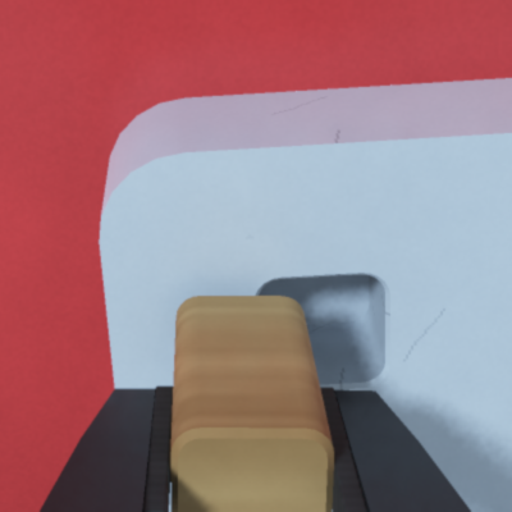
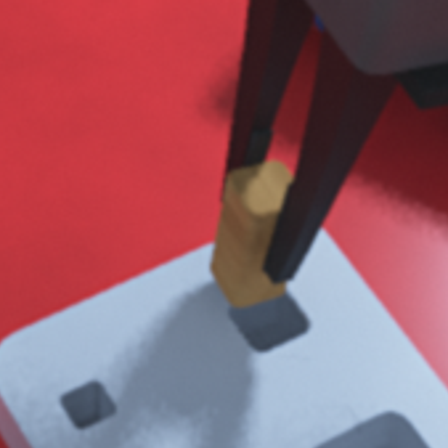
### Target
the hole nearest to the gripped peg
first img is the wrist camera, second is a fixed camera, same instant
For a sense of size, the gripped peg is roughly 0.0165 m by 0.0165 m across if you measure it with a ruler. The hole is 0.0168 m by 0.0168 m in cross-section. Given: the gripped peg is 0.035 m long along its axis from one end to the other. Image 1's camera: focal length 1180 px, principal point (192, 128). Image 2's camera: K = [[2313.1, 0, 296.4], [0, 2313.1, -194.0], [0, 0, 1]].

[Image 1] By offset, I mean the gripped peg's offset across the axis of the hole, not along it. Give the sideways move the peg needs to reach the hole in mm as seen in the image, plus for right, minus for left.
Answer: +11.2 mm

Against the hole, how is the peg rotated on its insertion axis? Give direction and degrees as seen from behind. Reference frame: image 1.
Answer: Clockwise 4°

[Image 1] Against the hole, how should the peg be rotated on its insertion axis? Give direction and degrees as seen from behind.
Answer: Anticlockwise 4°

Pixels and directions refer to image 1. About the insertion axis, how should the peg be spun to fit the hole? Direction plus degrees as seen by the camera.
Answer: CCW 4°

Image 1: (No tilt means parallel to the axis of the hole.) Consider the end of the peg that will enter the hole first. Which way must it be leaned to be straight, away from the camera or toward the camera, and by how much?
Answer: Toward the camera, 8°

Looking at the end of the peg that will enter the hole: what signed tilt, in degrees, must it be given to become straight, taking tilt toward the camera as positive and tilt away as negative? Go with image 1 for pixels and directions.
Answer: 8°
